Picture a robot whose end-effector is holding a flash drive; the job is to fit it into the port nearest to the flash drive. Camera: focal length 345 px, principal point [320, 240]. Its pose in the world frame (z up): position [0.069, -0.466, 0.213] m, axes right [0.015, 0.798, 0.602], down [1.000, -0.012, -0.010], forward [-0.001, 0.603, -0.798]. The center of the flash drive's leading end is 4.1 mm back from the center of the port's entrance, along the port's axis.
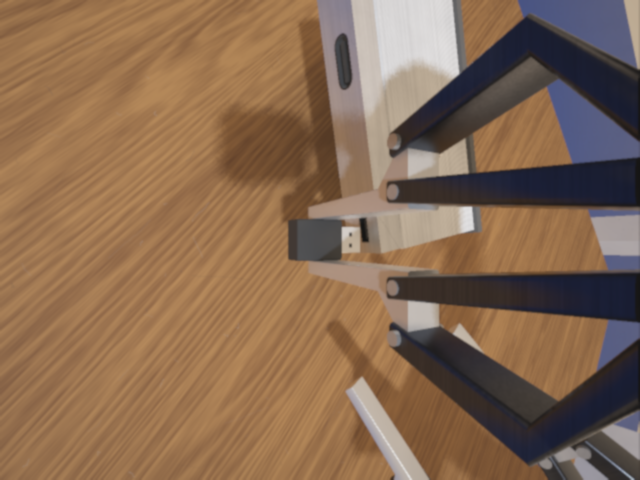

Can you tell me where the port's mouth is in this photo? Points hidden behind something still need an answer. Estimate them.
[363, 229]
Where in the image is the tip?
[357, 239]
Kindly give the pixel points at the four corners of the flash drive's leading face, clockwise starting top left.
[354, 227], [360, 227], [360, 252], [354, 252]
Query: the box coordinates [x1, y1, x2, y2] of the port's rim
[358, 216, 369, 242]
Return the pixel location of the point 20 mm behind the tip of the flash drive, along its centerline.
[321, 239]
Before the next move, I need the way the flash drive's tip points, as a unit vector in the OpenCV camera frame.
[0.87, 0.00, 0.50]
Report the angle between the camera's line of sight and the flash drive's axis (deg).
54
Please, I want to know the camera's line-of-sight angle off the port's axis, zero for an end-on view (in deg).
46
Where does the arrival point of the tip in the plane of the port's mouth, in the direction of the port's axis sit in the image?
[363, 238]
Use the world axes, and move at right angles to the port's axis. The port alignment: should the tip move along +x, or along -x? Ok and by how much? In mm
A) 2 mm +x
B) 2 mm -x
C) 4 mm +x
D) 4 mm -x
D
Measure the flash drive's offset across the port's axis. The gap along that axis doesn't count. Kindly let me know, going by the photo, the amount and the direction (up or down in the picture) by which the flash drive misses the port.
Down, 4 mm
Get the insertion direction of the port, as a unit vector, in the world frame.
[-0.15, 0.99, 0.00]
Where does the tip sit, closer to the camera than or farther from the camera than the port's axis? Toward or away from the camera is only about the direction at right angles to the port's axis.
Farther
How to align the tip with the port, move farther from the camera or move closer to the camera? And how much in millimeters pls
1 mm closer
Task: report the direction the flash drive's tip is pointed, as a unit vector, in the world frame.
[0.01, 0.99, 0.13]
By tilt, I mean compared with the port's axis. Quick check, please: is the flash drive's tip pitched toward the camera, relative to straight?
Yes
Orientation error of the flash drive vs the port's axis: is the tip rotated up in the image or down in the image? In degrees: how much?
10° down
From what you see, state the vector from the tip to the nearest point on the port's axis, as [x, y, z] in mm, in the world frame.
[-4.4, -0.7, 0.9]
